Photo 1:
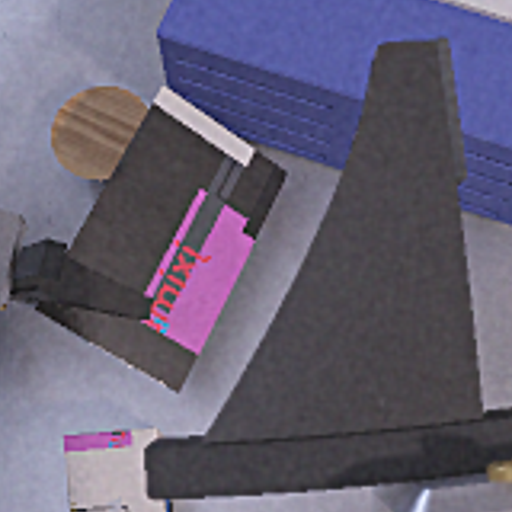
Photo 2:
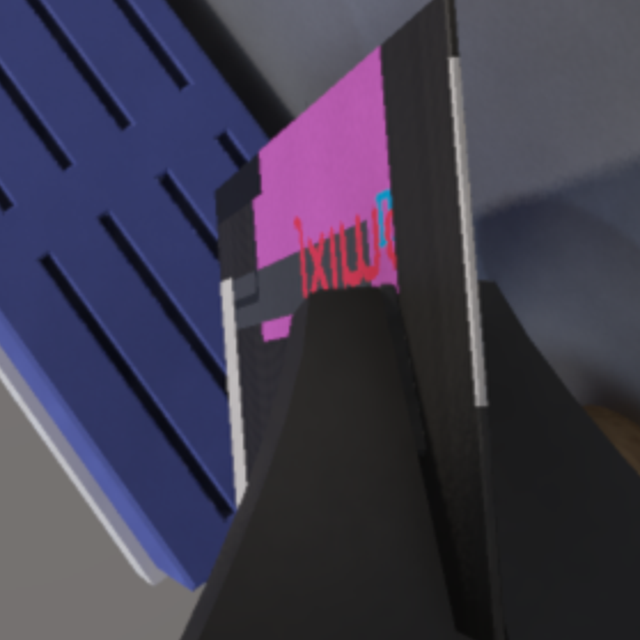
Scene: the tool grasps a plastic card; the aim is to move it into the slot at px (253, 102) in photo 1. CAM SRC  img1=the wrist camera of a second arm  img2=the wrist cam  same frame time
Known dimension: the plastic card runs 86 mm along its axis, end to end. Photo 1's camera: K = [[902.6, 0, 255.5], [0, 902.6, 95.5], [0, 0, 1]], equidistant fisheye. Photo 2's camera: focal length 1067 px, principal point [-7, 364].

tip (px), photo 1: [226, 130]
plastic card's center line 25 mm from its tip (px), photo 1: [194, 191]
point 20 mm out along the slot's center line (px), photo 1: [232, 151]
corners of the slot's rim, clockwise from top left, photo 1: [181, 77], [329, 125], [328, 128], [181, 80]
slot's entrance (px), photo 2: [195, 342]
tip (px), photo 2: [228, 356]
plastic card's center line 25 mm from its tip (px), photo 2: [271, 350]
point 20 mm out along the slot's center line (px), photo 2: [218, 327]
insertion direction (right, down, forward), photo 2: [0.01, 0.10, 1.00]
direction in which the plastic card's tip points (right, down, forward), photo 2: [-0.01, 0.03, 1.00]
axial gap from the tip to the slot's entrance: 13.2 mm
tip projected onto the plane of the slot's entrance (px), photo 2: [213, 364]
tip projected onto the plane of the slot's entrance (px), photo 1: [240, 98]
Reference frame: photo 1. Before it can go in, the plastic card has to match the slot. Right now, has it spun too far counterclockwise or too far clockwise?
clockwise
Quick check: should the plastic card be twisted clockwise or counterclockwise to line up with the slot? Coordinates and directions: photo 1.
counterclockwise
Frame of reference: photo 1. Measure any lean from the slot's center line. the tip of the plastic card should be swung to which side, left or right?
left
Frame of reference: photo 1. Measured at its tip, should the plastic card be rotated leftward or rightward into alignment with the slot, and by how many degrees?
Leftward, 4°
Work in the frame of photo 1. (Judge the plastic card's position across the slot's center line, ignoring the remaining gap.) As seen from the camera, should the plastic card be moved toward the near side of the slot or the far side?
near
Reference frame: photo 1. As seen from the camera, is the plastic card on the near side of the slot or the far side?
far
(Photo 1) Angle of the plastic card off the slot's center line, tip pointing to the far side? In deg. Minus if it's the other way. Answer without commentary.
0
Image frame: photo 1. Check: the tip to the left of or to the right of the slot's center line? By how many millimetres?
4.7 mm left
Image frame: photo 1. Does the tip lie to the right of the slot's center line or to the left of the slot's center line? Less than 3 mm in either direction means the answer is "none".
left
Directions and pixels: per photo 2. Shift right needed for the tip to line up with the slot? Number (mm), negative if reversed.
-2.9
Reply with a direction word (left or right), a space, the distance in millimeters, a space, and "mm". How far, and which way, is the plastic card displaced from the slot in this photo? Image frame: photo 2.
right 2.9 mm
